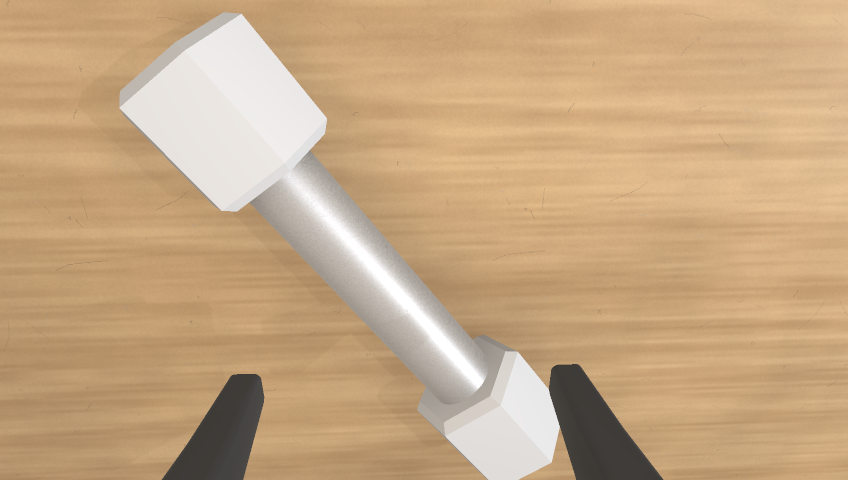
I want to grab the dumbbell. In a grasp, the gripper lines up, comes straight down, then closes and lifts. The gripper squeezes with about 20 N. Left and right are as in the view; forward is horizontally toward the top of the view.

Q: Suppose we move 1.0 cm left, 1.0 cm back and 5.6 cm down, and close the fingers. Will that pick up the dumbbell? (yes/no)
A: no

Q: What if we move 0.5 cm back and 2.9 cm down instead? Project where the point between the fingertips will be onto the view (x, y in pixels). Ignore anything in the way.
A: [406, 327]

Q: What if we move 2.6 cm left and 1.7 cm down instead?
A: [307, 340]

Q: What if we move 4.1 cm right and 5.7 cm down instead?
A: [530, 261]
